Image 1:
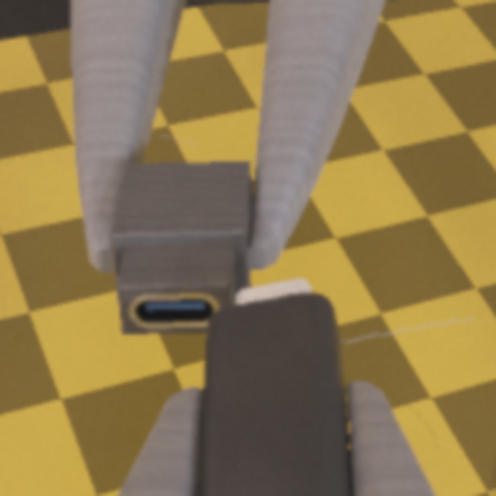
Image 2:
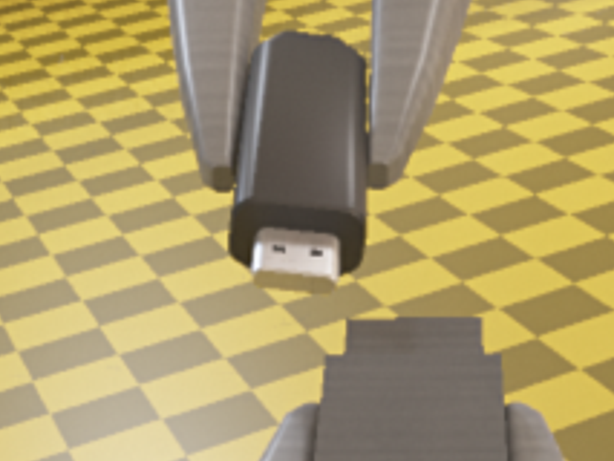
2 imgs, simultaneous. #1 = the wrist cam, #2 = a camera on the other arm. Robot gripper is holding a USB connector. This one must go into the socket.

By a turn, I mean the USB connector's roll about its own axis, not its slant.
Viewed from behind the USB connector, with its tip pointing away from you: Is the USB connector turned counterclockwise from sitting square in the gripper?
Yes

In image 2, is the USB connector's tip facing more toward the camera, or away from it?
Toward

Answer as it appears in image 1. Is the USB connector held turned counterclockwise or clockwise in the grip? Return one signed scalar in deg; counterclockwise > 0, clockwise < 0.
9.3

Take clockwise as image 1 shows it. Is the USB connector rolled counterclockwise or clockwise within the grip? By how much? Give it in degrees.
9.3° counterclockwise

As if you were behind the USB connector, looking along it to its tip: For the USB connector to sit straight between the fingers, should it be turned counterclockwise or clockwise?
Clockwise
